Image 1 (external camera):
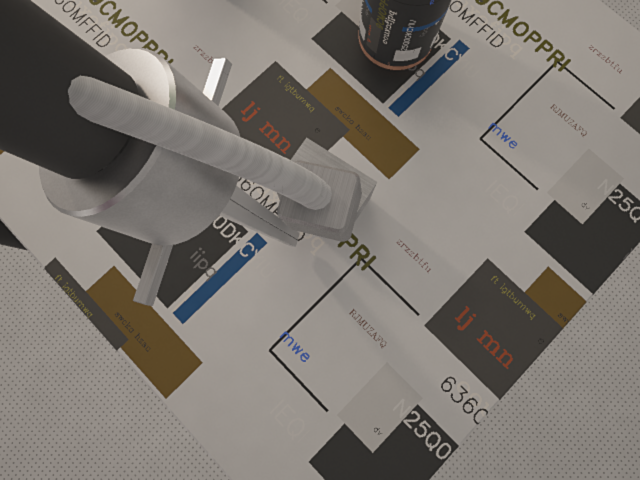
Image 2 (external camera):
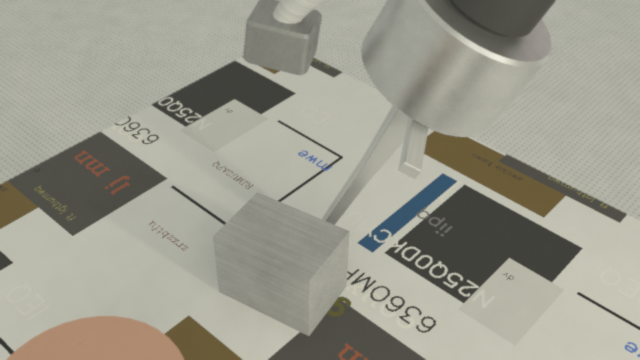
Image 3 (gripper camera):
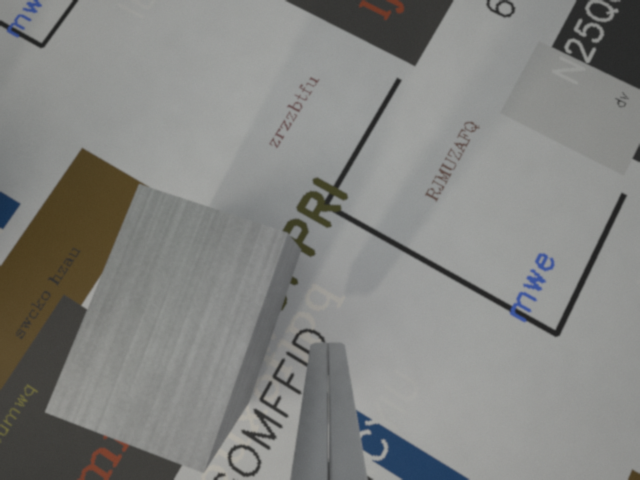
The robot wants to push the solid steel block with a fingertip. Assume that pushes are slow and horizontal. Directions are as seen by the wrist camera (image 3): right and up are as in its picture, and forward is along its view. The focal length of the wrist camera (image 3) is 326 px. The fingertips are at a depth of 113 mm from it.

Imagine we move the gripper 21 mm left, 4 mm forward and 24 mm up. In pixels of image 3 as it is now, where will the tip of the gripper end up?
[268, 277]

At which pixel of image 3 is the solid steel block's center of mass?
[203, 311]

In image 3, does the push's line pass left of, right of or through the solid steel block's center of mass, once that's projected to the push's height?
Right of it

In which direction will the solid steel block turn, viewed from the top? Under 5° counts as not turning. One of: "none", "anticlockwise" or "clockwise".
anticlockwise
